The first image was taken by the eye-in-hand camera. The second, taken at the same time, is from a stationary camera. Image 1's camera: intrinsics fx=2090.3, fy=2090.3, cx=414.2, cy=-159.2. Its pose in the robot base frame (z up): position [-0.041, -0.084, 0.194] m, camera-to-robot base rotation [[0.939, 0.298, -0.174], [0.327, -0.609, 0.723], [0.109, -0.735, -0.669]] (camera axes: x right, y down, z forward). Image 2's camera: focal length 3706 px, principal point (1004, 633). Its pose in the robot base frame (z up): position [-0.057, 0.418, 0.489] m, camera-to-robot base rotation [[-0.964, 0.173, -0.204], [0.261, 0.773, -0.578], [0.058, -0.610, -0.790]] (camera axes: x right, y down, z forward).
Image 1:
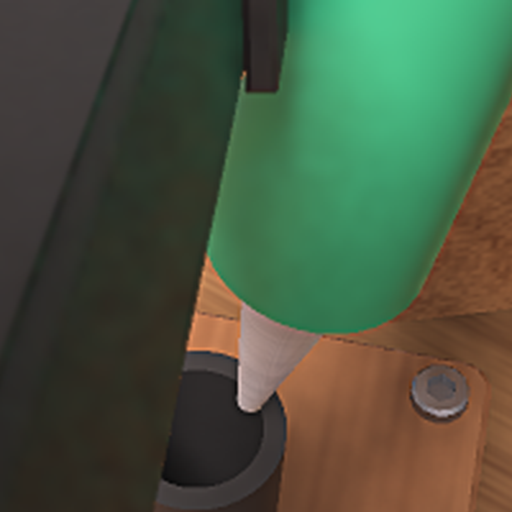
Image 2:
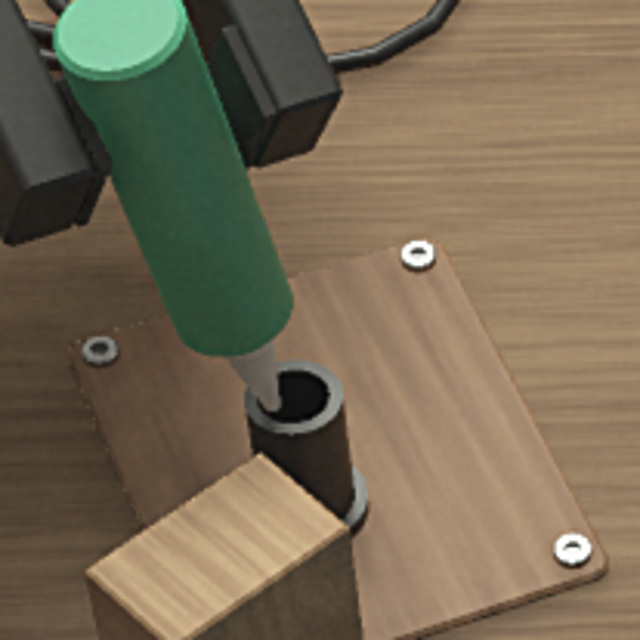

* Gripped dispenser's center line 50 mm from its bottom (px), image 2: (192, 207)
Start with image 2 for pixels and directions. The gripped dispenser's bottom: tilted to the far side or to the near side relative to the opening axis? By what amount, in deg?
Far side, 2.8°
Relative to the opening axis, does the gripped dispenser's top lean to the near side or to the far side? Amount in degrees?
Near side, 2.8°
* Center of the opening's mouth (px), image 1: (196, 427)
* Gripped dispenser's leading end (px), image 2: (272, 406)
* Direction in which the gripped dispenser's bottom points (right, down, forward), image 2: [0.08, 0.54, 0.84]
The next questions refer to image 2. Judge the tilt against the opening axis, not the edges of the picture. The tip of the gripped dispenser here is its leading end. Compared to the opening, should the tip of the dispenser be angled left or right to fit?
Left.
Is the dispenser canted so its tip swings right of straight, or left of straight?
Right
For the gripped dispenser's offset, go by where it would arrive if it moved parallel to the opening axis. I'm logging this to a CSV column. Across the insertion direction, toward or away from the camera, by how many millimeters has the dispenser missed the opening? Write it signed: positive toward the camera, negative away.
3.3
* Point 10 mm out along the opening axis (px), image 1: (201, 362)
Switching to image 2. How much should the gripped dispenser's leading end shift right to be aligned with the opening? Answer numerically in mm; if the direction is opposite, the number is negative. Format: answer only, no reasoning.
+3.5
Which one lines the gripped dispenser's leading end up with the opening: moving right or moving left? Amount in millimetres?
Right, 3.5 mm
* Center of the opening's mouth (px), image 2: (293, 396)
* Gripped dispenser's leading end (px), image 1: (249, 400)
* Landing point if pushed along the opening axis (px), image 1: (248, 413)
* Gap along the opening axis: 2.0 mm
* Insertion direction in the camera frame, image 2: [-0.06, 0.61, 0.79]
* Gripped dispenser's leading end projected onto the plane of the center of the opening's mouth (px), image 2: (274, 414)
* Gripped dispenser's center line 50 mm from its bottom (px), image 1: (396, 32)
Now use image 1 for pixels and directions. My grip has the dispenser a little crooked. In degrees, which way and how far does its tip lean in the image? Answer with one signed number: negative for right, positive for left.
9.0°
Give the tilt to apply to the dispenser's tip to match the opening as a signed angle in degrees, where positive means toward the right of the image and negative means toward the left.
+9.0°
